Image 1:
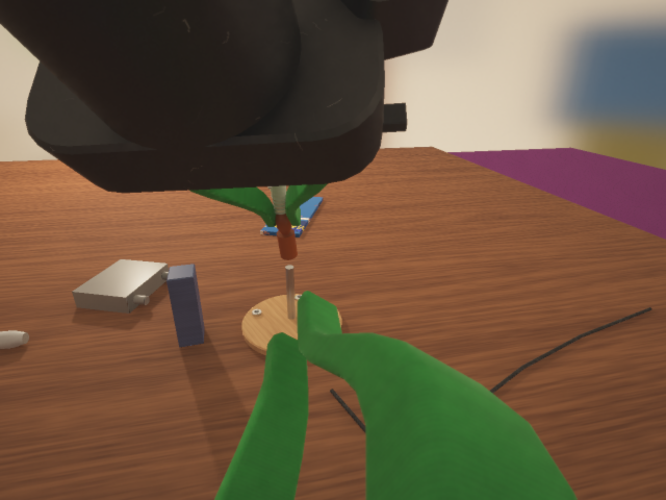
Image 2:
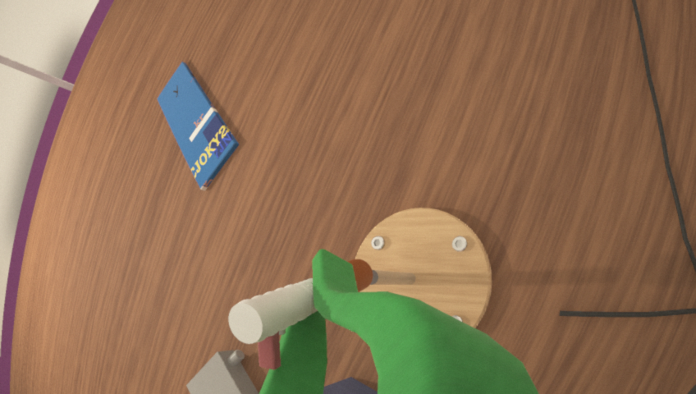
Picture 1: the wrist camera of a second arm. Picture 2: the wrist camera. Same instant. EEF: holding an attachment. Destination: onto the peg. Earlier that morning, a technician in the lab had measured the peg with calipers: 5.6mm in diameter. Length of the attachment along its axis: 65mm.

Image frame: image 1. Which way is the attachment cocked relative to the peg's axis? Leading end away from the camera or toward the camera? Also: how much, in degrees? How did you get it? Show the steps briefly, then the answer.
If it were straight, the attachment would be seen about 64° from end-on
It's seen about 52° from end-on
Its tail end leans 64 - 52 = 12° toward the camera, so its leading end points away from the camera
=> away, 12°
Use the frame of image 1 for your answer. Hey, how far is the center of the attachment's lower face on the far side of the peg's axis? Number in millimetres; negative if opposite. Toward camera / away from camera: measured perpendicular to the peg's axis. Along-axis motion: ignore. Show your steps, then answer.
Image 1: leading end at [289, 254], peg at [289, 267]
Image 2: leading end at [358, 274], peg at [371, 277]
Let g be the gap along the axis, d the offset away from image 1's camera, and s the offset to the right in image 1
s ≈ 0.1 mm
In image 1 it looks 7.8 mm out along the axis: 0.89 g + 0.46 d = 7.8
In image 2 it looks 4.7 mm out along the axis: 0.45 g + 0.78 d - 0.43 s = 4.7
Solving: g = 8.0 mm, d = 1.5 mm
=> 1.5
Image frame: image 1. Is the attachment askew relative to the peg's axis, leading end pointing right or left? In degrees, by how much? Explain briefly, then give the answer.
Leading end at [289, 254]
30 mm back along its center line: [282, 216]
If it were straight, that would be at [287, 211]
The difference has a component of 4.7 px left
At about 1.66 px/mm, that's 4.7 / 1.66 = 2.8 mm
Its tail end leans asin(2.8 / 30) = 5° that way, so its leading end points right
=> right, 5°
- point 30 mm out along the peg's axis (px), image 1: [287, 224]
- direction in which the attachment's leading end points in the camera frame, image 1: [0.06, 0.80, 0.60]
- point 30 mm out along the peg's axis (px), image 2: [326, 274]
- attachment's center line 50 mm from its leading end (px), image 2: [283, 307]
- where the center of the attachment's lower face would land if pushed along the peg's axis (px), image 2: [368, 275]
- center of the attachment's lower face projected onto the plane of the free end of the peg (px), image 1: [289, 266]
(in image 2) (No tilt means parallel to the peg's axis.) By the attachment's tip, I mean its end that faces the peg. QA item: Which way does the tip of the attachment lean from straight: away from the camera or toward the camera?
The tip leans 8° away from the camera.
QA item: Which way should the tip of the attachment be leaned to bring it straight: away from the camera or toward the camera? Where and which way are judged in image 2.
The tip should be leaned 8° toward the camera.
